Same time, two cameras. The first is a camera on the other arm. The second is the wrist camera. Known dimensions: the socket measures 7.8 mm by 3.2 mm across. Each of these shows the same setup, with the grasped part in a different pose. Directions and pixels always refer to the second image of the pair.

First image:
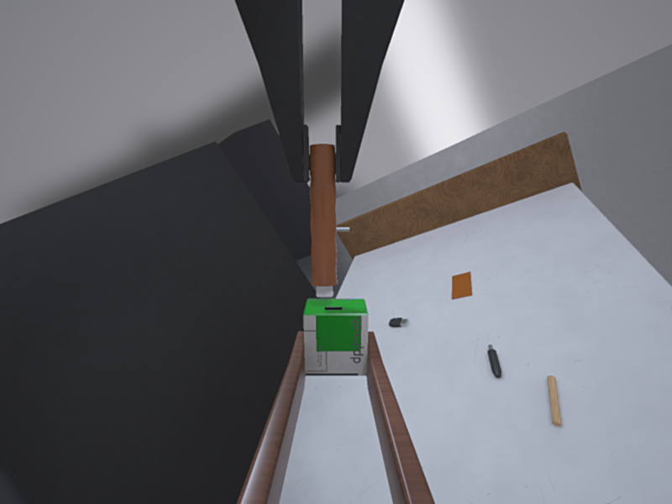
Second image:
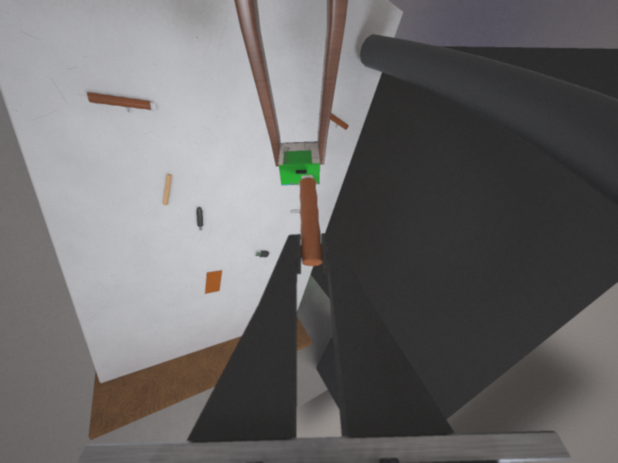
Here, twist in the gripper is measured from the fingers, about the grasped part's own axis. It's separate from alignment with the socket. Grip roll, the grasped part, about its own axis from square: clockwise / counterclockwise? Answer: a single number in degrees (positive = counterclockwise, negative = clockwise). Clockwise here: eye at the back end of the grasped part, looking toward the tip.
0
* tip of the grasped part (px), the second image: [307, 176]
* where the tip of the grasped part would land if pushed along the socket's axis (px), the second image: [307, 171]

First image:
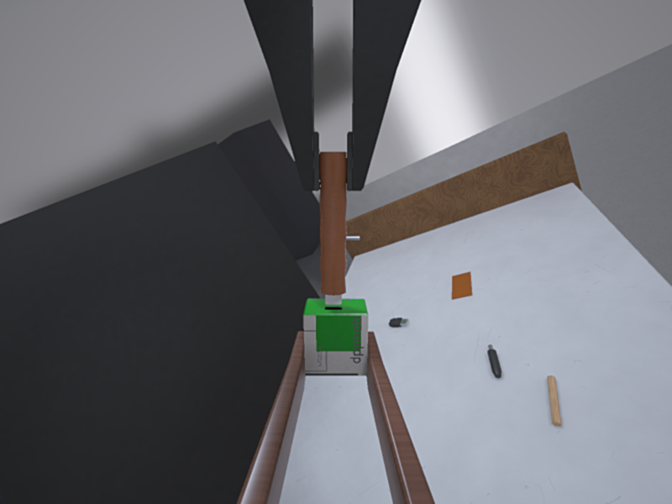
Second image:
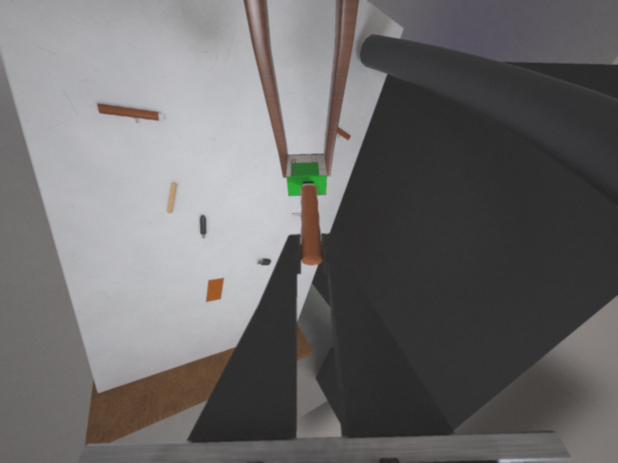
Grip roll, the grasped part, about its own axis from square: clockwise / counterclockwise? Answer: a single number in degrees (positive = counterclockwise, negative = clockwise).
0
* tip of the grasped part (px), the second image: [308, 185]
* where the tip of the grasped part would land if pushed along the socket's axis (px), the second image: [308, 183]

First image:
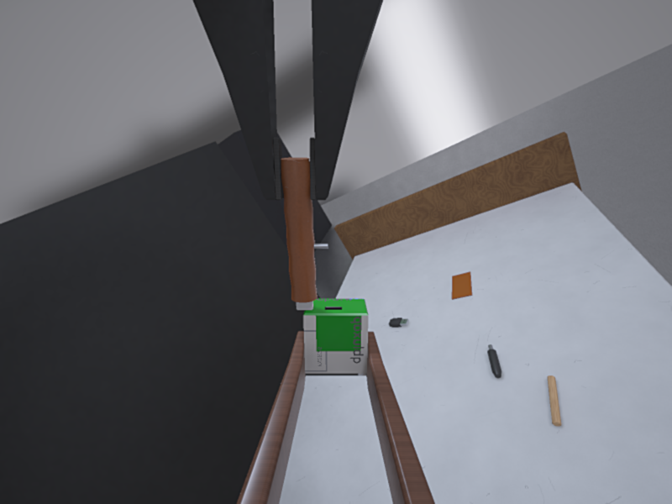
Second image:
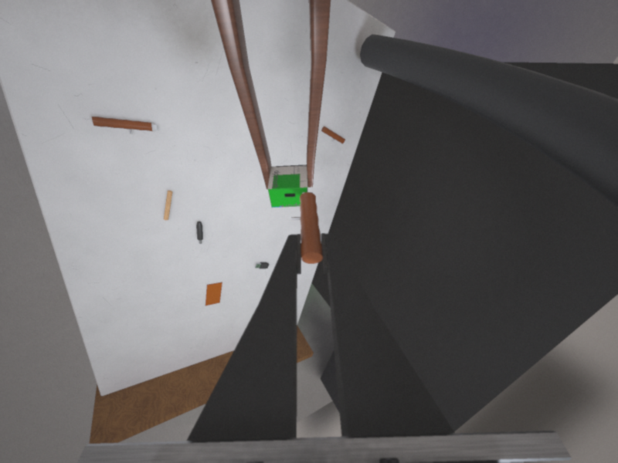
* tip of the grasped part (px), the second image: [307, 193]
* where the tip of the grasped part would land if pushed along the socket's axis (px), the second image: [307, 193]

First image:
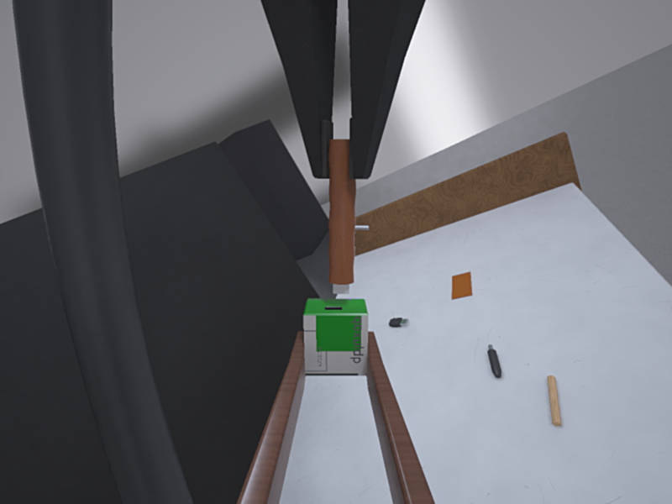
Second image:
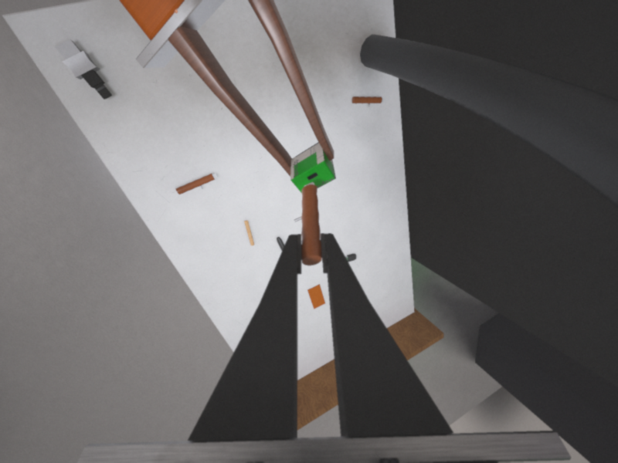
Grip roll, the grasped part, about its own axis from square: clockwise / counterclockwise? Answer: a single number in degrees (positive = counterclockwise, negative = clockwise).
28
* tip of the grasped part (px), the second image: [309, 185]
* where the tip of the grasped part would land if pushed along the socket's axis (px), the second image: [309, 179]

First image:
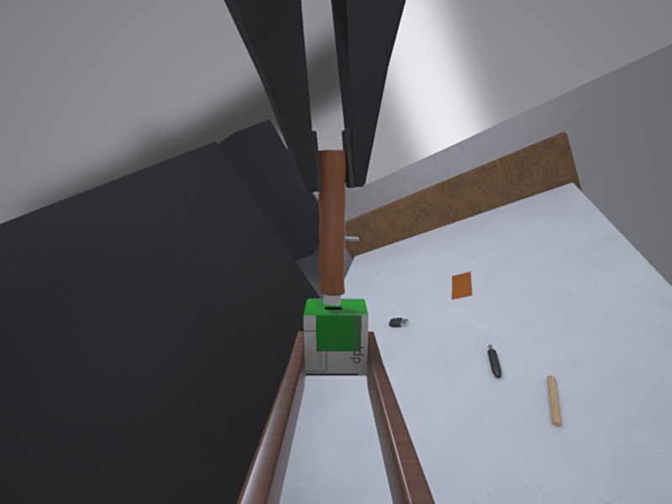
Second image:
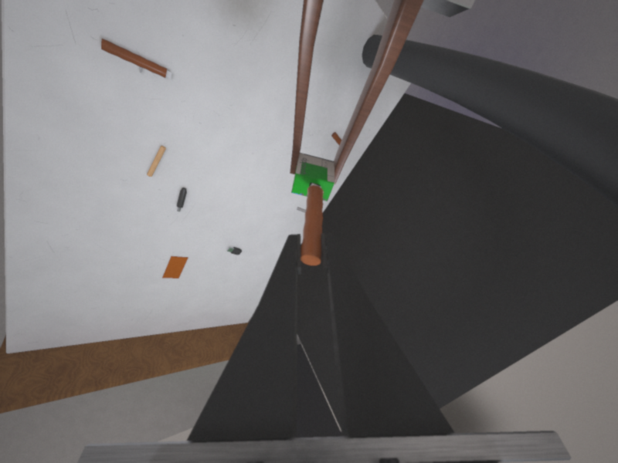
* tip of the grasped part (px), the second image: [315, 186]
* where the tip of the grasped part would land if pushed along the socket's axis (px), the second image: [316, 184]

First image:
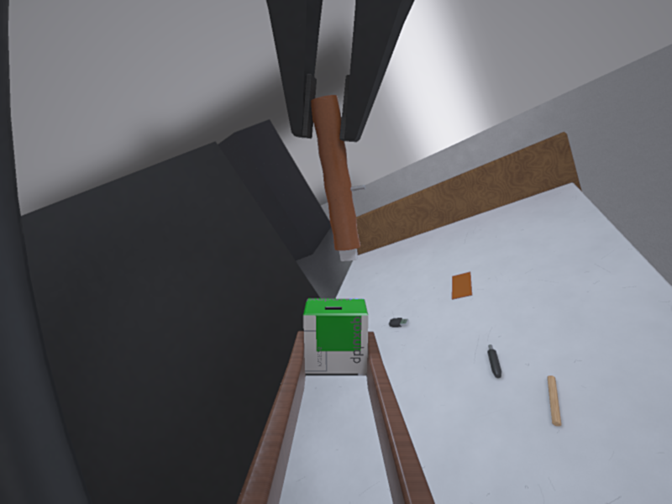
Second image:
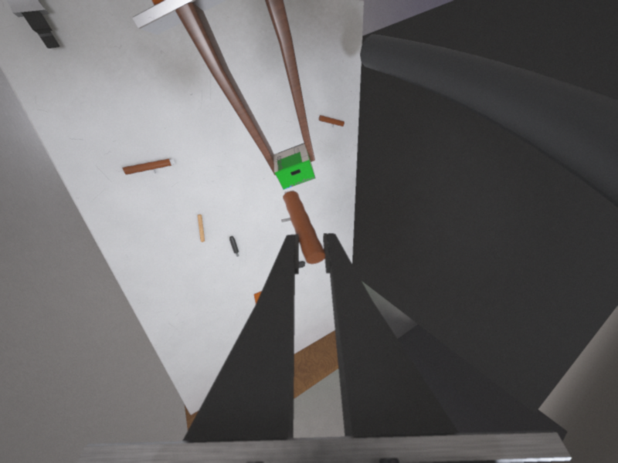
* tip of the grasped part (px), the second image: [289, 192]
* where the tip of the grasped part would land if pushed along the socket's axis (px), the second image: [287, 175]
